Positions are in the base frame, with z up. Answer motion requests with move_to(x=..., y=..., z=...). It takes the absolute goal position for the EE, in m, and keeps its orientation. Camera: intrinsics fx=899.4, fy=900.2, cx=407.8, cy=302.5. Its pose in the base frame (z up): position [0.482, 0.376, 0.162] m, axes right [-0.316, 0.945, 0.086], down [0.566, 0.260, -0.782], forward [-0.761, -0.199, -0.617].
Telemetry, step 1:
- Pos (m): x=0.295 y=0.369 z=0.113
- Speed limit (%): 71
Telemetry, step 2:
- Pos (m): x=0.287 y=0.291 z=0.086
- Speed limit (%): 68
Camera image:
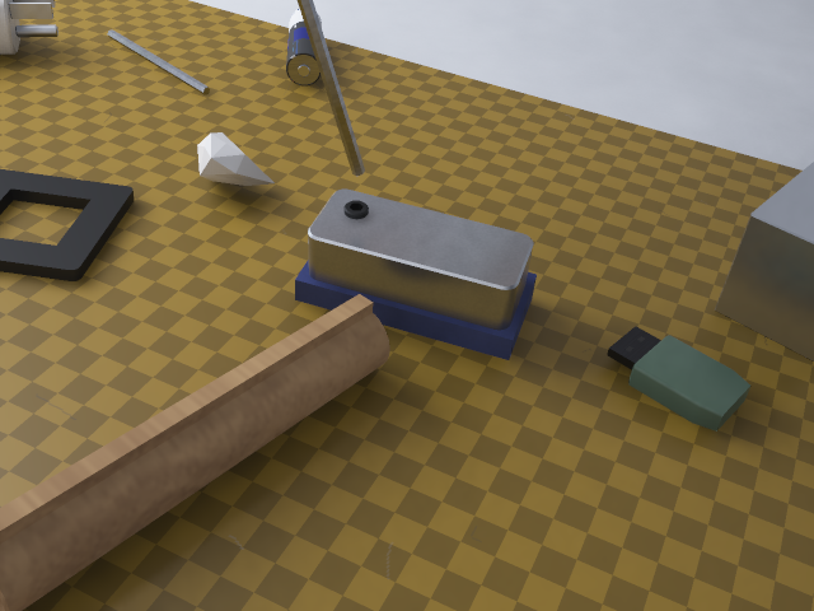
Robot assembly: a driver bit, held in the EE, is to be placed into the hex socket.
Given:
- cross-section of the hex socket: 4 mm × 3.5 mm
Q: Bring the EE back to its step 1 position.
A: move_to(x=0.295, y=0.369, z=0.113)
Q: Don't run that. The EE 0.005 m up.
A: move_to(x=0.287, y=0.291, z=0.091)
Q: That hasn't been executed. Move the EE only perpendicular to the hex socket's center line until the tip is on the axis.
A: move_to(x=0.288, y=0.291, z=0.086)
